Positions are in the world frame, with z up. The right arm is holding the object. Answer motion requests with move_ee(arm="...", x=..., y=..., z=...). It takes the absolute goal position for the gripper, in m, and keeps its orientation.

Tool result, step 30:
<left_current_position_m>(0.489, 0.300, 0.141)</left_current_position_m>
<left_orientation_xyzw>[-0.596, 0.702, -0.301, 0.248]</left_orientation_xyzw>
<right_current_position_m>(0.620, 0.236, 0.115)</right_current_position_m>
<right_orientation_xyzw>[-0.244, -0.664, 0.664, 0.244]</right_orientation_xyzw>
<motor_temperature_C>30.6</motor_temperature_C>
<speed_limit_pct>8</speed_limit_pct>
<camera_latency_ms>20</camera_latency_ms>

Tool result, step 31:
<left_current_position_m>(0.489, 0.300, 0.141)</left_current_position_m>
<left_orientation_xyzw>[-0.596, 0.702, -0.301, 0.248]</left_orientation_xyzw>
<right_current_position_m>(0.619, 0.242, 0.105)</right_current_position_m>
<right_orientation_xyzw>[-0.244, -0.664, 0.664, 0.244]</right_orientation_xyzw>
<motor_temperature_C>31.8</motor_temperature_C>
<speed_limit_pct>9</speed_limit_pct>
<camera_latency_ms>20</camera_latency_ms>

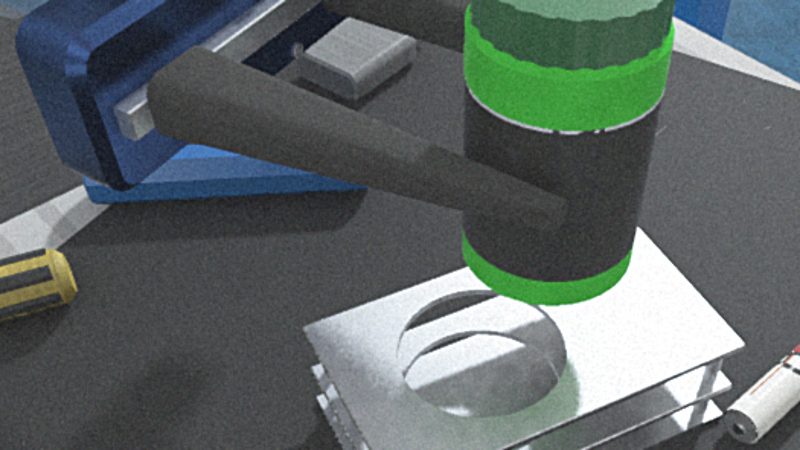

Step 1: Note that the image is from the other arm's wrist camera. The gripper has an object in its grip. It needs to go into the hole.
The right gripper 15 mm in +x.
move_ee(arm="right", x=0.634, y=0.242, z=0.105)
